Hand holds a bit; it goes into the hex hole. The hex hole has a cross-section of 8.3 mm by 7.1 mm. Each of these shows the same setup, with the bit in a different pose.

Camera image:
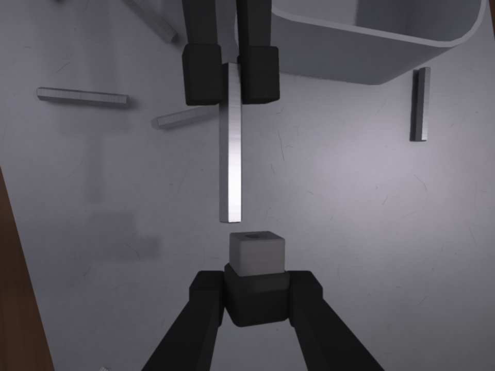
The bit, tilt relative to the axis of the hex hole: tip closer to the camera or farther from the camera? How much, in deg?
Closer, 2°
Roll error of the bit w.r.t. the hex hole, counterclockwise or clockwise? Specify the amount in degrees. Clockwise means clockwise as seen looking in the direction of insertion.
Counterclockwise, 7°
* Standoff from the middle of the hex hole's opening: 4 mm

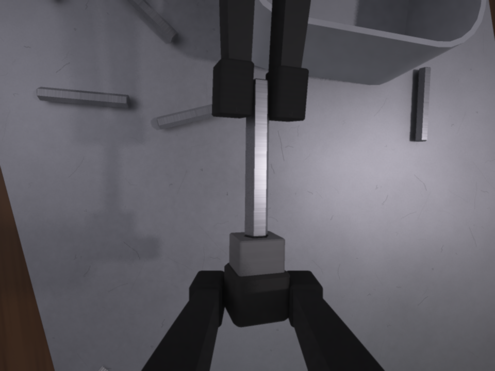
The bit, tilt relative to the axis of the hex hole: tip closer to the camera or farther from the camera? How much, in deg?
0°
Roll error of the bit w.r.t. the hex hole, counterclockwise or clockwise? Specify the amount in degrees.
0°
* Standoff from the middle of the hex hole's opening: 0 mm

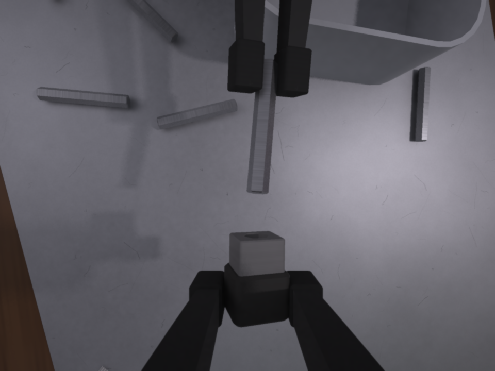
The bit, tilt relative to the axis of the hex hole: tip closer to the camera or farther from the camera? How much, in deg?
Closer, 9°
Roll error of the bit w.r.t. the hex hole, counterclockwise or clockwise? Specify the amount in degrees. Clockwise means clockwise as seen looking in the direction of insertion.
Clockwise, 23°
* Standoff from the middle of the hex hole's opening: 12 mm

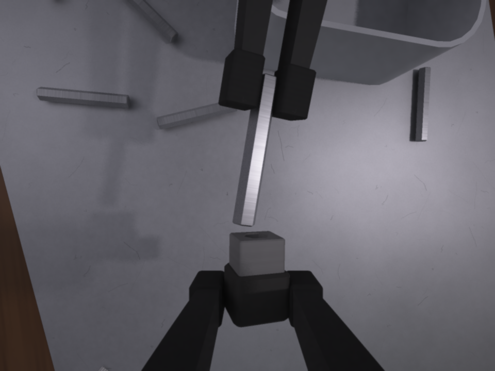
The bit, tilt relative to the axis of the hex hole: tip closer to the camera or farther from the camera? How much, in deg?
Closer, 2°
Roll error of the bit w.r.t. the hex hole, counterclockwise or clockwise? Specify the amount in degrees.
Counterclockwise, 1°
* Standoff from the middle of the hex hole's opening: 3 mm

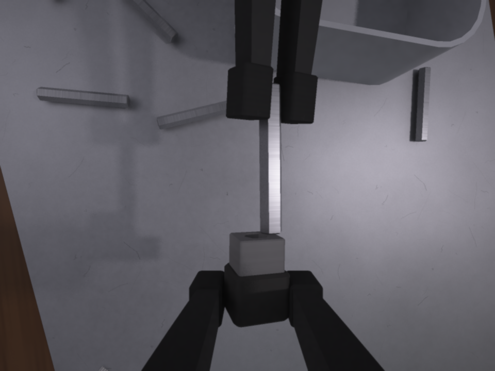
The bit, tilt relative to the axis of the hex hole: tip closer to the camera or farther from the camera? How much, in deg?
Closer, 1°
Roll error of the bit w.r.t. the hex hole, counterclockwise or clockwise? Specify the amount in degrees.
Clockwise, 1°
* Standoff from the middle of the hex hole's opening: 0 mm
